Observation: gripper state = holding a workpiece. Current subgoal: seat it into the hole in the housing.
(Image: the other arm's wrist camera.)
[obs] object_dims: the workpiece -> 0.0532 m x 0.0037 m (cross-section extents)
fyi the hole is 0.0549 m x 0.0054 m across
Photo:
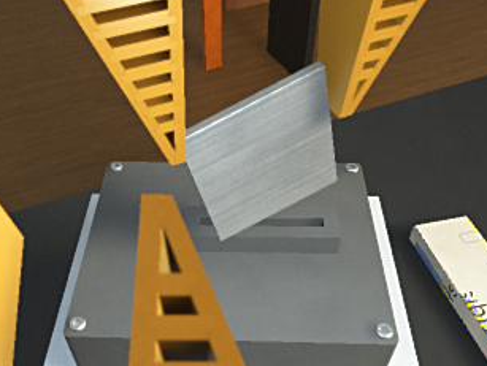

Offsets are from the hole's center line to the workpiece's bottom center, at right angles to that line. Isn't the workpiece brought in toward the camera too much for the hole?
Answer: Yes
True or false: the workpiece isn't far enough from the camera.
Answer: True
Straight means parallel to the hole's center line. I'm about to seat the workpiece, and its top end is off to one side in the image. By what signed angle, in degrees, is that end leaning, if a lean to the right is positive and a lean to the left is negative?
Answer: -12.6°
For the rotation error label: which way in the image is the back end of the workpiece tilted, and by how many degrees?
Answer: Left, 12.6°
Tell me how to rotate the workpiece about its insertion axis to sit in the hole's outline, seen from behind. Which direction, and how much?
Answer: Clockwise, 24.6 degrees
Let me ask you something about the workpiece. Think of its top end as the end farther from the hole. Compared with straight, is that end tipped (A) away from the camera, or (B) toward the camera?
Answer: B
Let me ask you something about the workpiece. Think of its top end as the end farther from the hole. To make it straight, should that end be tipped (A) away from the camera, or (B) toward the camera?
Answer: A
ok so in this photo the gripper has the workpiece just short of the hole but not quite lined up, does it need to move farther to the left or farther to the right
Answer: farther to the left
